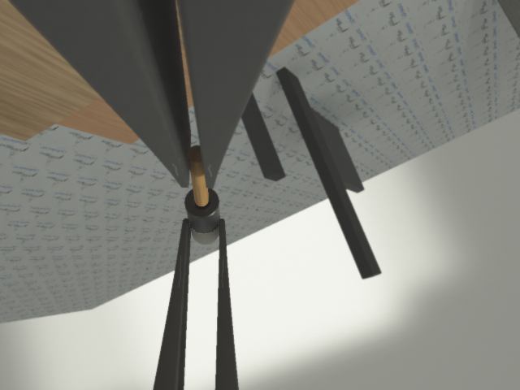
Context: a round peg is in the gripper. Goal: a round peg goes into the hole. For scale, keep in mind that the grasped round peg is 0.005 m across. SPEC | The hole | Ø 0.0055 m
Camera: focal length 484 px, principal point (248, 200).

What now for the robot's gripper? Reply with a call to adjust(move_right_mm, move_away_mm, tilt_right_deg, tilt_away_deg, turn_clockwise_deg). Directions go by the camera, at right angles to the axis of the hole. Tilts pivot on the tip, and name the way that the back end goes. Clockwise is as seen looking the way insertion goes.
adjust(0.0, 0.1, -1, 6, 0)
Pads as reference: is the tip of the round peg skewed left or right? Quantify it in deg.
Left, 0.7°
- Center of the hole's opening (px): (201, 201)
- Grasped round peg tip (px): (201, 199)
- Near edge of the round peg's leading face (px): (202, 206)
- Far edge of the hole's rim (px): (200, 194)
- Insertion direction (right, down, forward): [-0.04, 0.36, 0.93]
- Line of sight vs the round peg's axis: 15.1°
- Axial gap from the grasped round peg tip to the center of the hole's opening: 2.0 mm
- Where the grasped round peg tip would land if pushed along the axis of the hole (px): (201, 201)
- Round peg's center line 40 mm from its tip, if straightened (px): (194, 149)
